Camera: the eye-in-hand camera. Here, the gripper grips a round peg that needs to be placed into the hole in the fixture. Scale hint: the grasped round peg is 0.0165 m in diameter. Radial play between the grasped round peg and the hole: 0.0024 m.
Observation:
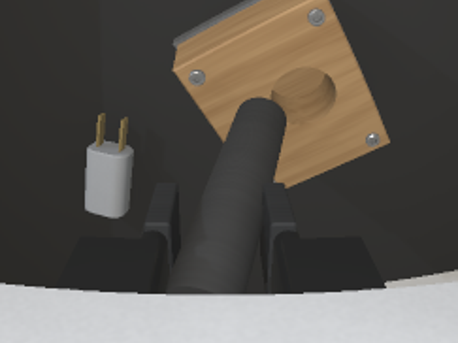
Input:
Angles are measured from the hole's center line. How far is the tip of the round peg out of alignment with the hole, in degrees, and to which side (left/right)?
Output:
14 degrees, right
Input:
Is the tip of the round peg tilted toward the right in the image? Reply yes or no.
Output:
yes
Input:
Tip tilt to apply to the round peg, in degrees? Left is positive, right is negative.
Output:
+14°
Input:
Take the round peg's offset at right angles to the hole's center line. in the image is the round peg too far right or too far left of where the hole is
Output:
too far left
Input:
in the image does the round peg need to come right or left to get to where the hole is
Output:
right
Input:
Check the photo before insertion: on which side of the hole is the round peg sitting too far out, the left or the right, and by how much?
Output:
The left, 15 mm
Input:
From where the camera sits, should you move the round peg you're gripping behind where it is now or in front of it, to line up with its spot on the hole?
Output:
In front
